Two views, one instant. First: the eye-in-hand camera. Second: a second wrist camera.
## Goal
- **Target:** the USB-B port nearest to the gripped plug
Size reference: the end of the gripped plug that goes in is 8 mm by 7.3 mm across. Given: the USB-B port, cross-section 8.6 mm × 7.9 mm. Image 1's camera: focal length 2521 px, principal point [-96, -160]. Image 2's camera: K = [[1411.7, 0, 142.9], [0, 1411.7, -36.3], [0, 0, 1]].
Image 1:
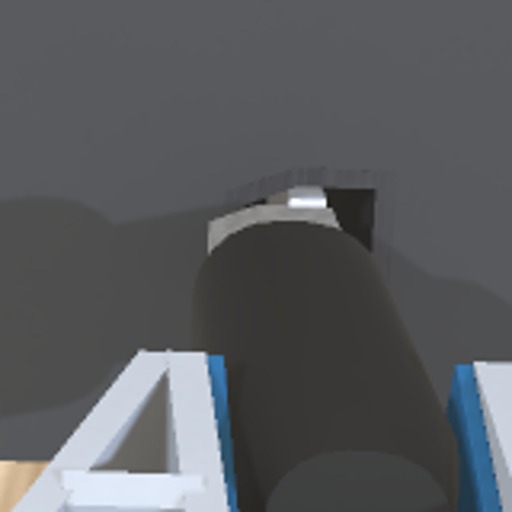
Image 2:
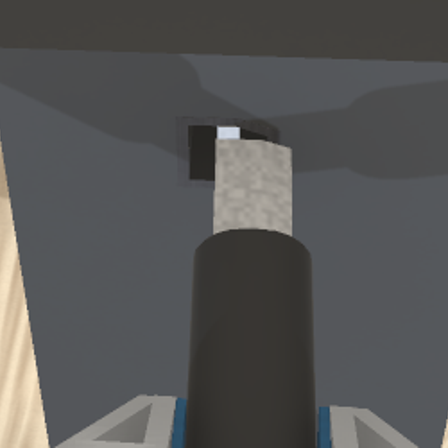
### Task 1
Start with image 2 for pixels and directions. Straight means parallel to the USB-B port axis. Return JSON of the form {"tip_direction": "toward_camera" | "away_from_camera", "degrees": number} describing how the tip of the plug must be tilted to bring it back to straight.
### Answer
{"tip_direction": "away_from_camera", "degrees": 2}

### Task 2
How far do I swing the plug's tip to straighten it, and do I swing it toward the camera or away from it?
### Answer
2°, away from the camera

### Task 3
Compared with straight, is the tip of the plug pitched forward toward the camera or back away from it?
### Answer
The tip is pitched forward toward the camera.

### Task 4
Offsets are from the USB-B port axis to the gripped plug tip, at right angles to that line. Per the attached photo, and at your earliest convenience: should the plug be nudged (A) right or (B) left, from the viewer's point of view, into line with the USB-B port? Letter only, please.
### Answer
B
